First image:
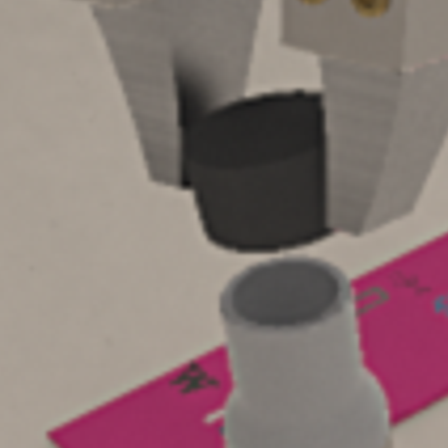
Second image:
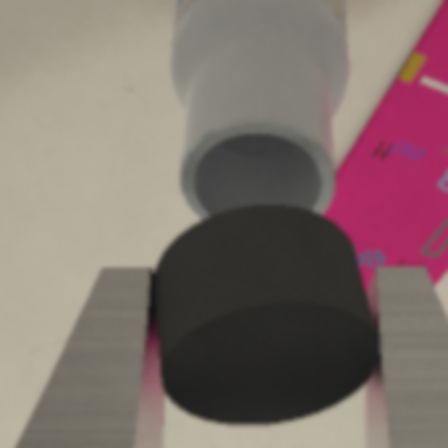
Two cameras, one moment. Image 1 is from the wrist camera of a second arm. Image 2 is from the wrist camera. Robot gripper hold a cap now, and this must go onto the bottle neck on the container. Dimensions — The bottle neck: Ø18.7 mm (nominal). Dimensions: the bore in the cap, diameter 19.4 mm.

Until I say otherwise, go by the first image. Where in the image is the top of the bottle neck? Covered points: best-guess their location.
(285, 293)

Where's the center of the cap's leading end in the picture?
(285, 212)

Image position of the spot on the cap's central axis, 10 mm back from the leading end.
(269, 147)

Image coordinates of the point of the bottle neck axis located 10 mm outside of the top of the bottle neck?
(275, 234)

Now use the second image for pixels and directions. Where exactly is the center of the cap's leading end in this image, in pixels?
(256, 276)

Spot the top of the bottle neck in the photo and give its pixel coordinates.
(257, 185)

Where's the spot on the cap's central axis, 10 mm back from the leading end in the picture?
(268, 347)

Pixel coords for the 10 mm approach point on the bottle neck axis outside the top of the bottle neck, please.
(256, 246)

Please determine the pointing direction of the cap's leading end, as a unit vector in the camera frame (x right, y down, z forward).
[-0.14, -0.82, 0.55]

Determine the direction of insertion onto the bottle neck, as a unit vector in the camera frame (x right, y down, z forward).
[0.00, -0.80, 0.60]

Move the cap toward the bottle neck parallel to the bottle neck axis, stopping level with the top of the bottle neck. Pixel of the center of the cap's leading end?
(257, 204)

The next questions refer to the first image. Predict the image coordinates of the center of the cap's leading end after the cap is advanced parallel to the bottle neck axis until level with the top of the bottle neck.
(296, 281)

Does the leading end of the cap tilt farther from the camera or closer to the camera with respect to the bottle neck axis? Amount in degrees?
7 degrees closer

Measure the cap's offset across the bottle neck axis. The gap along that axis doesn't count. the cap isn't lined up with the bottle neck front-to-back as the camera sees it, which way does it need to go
forward, toward the camera

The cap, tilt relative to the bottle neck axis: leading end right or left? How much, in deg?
5 degrees right

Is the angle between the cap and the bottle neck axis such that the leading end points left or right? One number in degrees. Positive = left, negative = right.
-5

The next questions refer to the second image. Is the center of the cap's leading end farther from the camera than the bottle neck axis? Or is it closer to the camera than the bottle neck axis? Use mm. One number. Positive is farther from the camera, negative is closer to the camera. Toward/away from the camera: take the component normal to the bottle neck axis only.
3.0

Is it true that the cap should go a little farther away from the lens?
No
